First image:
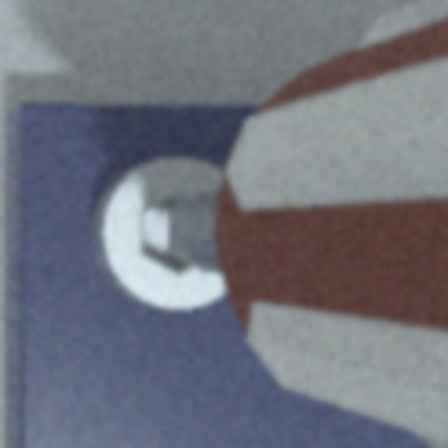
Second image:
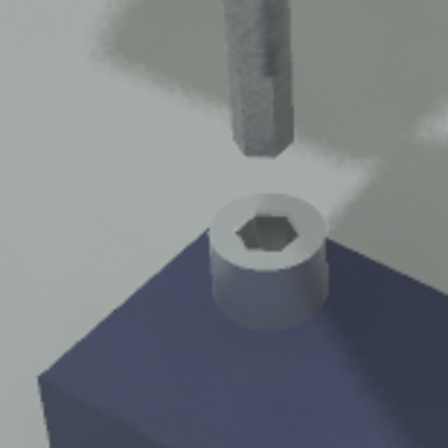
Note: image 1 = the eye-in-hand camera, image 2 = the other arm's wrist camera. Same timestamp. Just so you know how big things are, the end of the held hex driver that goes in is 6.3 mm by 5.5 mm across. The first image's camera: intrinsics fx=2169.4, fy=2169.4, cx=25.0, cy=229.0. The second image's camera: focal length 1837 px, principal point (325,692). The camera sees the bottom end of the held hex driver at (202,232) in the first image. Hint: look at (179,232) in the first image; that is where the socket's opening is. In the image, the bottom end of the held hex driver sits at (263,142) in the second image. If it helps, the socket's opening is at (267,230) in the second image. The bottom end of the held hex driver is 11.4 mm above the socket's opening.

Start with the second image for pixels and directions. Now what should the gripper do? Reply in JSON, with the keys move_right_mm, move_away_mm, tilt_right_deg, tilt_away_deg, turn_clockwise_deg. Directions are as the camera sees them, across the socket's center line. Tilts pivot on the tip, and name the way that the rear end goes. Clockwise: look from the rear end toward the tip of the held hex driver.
{"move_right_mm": 0.0, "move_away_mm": 0.0, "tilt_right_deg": 0, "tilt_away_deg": 0, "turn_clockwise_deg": 0}
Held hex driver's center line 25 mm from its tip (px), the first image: (264,231)
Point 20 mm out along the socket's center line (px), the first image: (221,230)
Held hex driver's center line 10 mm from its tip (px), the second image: (259,58)
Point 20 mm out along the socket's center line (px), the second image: (260,70)
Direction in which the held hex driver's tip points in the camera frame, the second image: [0.01, 0.58, 0.81]
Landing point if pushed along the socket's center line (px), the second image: (267,231)
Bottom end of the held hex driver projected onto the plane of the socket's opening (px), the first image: (179,233)
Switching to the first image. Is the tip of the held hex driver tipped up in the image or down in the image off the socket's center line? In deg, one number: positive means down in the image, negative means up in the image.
0
